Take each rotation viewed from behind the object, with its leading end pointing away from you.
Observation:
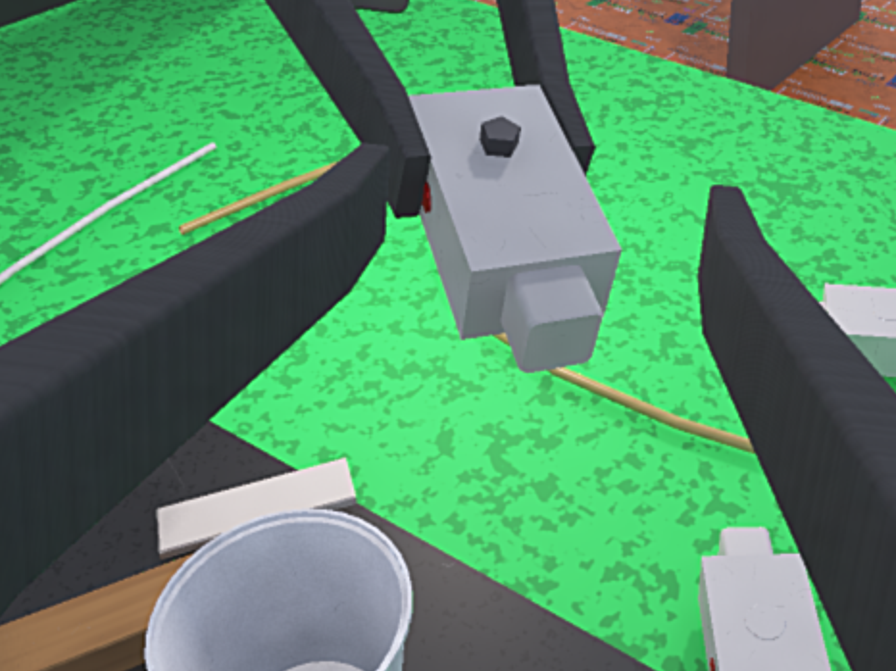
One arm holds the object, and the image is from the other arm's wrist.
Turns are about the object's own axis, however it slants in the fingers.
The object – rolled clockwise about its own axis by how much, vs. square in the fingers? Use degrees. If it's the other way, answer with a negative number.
4
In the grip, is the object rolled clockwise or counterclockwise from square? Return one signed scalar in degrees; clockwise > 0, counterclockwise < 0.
4
